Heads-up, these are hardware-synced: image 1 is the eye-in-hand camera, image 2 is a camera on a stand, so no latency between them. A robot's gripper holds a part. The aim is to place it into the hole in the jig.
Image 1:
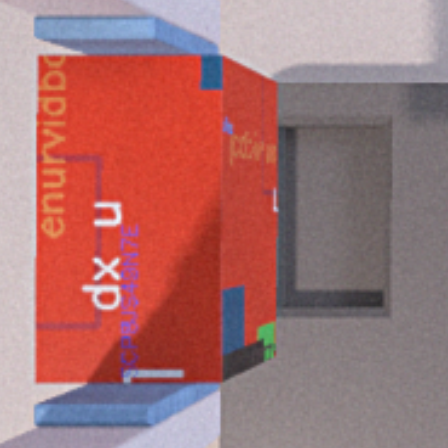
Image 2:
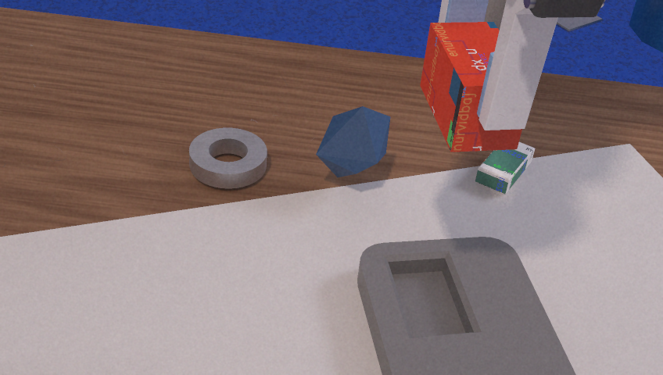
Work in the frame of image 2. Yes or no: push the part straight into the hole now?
Yes. It's lined up and straight, so push it straight in.

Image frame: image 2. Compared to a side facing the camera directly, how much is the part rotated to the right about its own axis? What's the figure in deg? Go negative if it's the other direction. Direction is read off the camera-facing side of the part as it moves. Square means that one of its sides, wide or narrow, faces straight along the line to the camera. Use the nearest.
23
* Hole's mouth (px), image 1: [328, 216]
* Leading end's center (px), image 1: [199, 218]
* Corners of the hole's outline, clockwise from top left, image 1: [274, 124], [382, 124], [382, 308], [274, 308]
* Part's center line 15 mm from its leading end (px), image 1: [158, 218]
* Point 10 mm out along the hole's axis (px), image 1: [318, 216]
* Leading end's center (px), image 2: [466, 116]
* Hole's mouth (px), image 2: [430, 292]
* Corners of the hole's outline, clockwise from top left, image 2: [388, 258], [445, 254], [474, 328], [413, 333]
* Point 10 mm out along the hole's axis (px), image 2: [434, 273]
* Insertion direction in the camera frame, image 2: [-0.08, 0.78, 0.62]
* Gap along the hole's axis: 82.4 mm
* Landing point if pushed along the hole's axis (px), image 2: [429, 292]
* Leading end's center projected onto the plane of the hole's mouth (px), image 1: [326, 218]

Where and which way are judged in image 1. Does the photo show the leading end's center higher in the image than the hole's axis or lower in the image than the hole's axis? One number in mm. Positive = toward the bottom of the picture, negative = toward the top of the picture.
0.4
